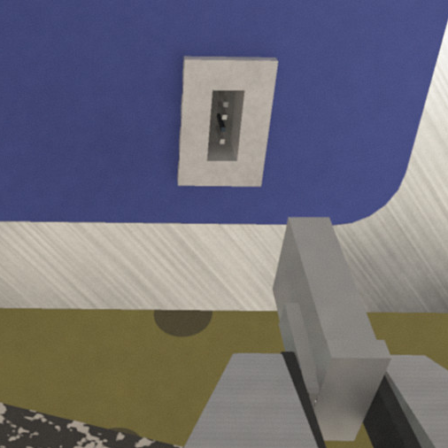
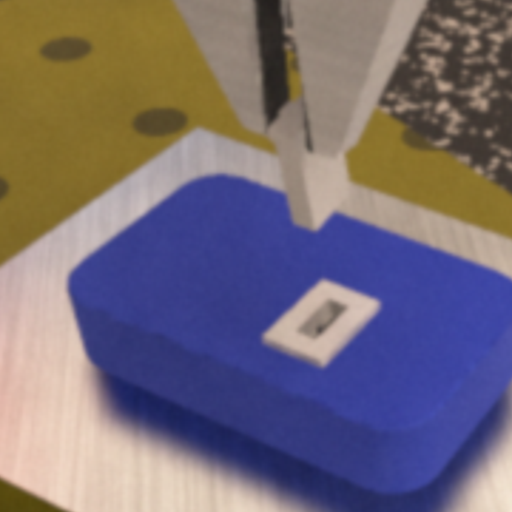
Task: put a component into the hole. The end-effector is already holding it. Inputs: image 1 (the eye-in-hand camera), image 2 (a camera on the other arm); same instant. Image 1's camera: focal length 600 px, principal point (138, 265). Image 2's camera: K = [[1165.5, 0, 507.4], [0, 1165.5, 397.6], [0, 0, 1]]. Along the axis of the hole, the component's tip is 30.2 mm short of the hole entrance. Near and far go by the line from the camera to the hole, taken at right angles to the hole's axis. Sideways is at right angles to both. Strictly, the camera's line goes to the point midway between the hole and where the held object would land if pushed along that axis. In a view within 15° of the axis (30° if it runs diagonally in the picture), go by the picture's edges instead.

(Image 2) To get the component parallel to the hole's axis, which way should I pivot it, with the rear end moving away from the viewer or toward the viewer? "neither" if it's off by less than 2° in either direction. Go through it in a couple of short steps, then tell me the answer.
If it were straight, the component would be seen about 55° from end-on
It's seen about 48° from end-on
Its rear end leans 55 - 48 = 7° toward the viewer, so its tip points away from the viewer
Final answer: Away
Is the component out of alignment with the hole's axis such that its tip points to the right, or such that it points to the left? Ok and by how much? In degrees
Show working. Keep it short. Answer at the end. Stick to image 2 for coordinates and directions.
Tip at (322, 208)
20 mm back along its center line: (303, 114)
If it were straight, that would be at (314, 104)
The difference has a component of 11.5 px to the left
At about 6.37 px/mm, that's 11.5 / 6.37 = 1.8 mm
Its rear end leans asin(1.8 / 20) = 5° that way, so its tip points to the right
Final answer: 5° right
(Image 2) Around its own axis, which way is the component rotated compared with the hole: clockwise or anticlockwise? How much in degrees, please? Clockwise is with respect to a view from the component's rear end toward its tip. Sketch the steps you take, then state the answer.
Across its tip, its midline runs from (311, 204) to (333, 212)
Matched to the hole, that would run from (311, 204) to (333, 212)
So it's rolled about 0°
Final answer: 0°
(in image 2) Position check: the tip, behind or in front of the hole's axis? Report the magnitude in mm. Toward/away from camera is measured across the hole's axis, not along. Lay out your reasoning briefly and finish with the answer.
Image 2: tip at (322, 208), hole at (322, 318)
Image 1: tip at (298, 253), hole at (225, 126)
Let g be the gap along the axis, d the offset away from image 2's camera, and s the offset to the right in image 2
s ≈ 1.7 mm
In image 2 it looks 18.8 mm out along the axis: 0.76 g + 0.65 d = 18.8
In image 1 it looks 16.6 mm out along the axis: 0.37 g - 0.9 d - 0.24 s = 16.6
Solving: g = 30.3 mm, d = -6.5 mm
Final answer: 6.5 mm in front
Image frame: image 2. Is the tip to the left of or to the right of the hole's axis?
Right
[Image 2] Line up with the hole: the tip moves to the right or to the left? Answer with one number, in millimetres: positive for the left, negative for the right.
1.7
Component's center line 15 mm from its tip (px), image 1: (329, 353)
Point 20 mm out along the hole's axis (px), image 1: (243, 182)
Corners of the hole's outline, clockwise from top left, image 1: (212, 90), (244, 90), (237, 161), (206, 160)
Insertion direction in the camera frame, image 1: [0.00, -0.55, 0.84]
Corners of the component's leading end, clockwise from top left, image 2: (329, 185), (351, 193), (315, 232), (293, 224)
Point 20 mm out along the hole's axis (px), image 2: (315, 234)
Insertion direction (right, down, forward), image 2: [-0.04, 0.71, 0.70]
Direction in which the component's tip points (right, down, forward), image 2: [0.02, 0.61, 0.79]
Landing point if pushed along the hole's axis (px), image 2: (333, 340)
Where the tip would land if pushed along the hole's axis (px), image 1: (256, 152)
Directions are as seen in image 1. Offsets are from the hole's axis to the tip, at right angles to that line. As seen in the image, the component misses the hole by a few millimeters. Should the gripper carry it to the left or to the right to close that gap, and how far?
To the left, 3.1 mm
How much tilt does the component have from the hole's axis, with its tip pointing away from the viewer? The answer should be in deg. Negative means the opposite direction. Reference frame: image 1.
-8
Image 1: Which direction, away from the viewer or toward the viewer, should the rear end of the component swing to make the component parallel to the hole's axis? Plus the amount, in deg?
8° toward
